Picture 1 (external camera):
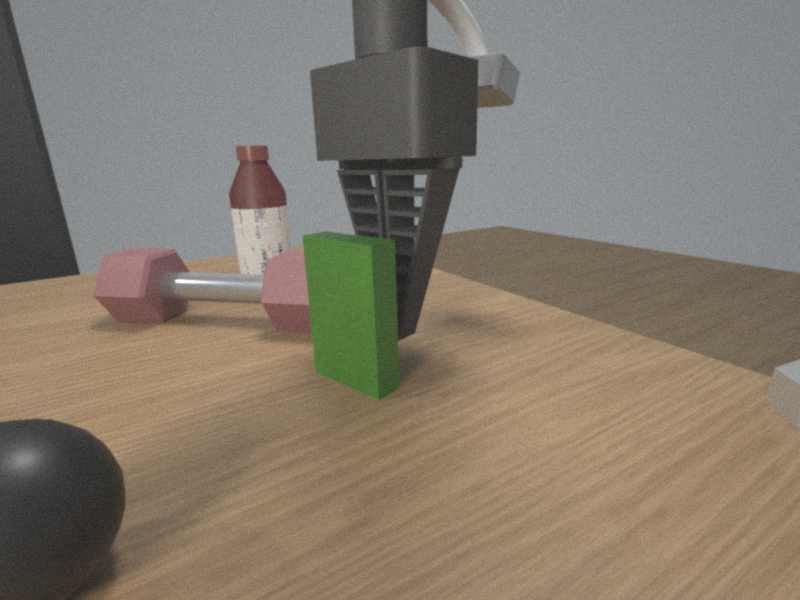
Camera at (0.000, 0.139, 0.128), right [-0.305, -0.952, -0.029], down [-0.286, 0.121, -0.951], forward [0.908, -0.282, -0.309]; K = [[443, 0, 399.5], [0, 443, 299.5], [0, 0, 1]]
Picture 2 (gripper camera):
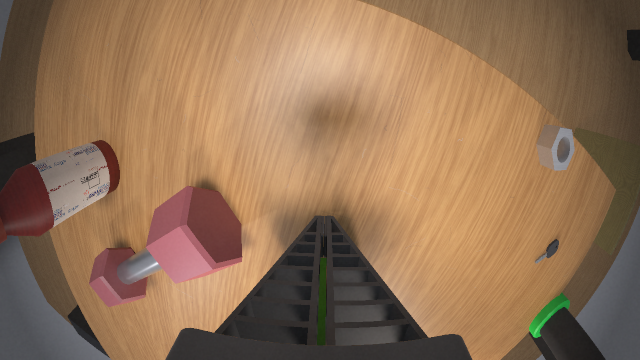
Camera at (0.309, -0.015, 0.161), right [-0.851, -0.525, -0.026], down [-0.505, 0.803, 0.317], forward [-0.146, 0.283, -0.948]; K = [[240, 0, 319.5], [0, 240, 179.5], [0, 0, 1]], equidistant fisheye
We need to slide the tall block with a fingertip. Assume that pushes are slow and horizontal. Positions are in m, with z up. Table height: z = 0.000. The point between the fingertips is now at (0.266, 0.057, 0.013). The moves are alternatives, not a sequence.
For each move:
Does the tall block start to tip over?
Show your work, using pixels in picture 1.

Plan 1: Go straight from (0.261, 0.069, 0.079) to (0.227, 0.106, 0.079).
Center of mass: (351, 312)
Path: (381, 240) to (329, 256)
The push is 0.079 m up, and the edge of the base is 0.009 m past the center of mass.
Tipping takes table friction over about 0.1, and most tables have more.
Answer: Yes.

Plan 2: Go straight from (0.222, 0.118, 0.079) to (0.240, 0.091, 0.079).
Center of mass: (351, 312)
Path: (307, 261) to (352, 250)
The push is 0.079 m up, and the edge of the base is 0.009 m past the center of mass.
Tipping takes table friction over about 0.1, and most tables have more.
Answer: Yes.
